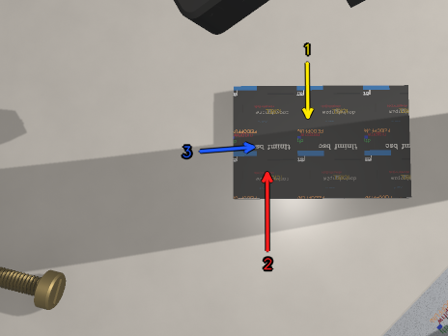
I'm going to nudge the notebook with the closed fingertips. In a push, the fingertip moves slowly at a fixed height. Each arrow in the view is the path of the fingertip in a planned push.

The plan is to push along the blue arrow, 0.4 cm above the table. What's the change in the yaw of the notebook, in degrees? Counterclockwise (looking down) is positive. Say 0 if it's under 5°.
0
